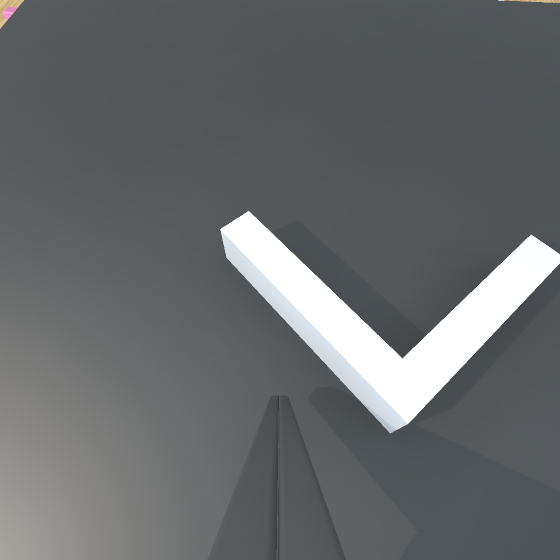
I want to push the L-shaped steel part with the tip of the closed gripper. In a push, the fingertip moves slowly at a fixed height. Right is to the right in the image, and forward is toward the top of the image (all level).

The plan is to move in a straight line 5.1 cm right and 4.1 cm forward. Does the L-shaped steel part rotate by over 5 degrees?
No.
